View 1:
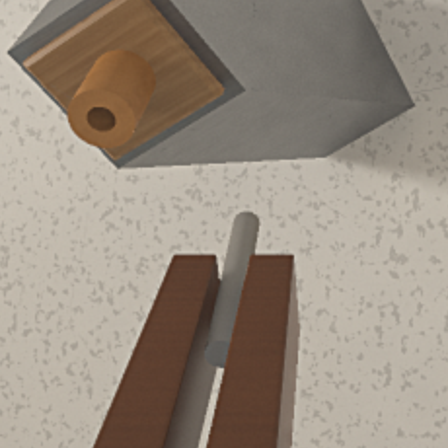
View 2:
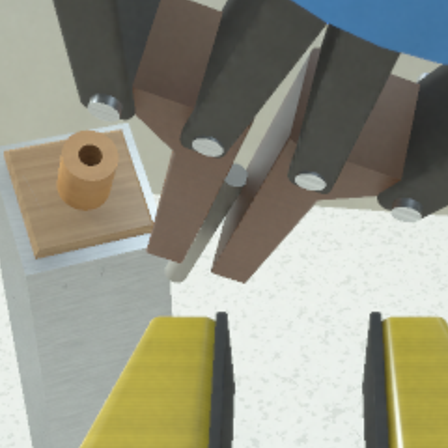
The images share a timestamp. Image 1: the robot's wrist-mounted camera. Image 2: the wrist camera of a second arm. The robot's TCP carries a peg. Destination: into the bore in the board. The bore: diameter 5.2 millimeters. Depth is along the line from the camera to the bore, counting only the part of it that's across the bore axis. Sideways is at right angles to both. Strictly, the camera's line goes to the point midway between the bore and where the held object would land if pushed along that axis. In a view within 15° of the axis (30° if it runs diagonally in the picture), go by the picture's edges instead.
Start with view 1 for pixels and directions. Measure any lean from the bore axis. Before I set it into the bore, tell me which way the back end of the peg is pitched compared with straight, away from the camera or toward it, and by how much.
Toward the camera by 8°

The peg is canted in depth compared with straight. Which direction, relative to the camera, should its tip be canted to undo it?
Toward the camera

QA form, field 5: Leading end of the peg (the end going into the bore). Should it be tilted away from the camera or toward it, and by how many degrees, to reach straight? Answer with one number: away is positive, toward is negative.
-8°

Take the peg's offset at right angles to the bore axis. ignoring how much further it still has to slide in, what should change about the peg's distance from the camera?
make it closer

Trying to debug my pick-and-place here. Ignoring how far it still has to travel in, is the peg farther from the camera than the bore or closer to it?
Farther

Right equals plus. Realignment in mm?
-31.2 mm

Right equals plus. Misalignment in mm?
31.2 mm
